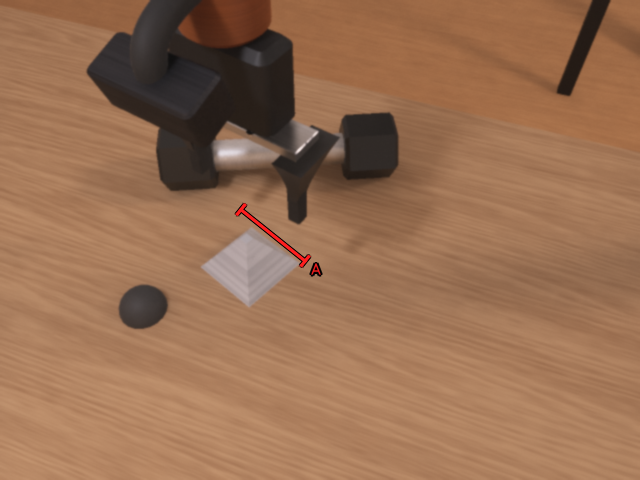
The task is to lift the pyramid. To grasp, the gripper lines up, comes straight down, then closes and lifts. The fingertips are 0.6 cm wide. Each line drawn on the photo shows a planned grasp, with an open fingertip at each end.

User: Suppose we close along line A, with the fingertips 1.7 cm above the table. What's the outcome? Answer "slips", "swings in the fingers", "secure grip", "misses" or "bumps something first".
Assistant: misses
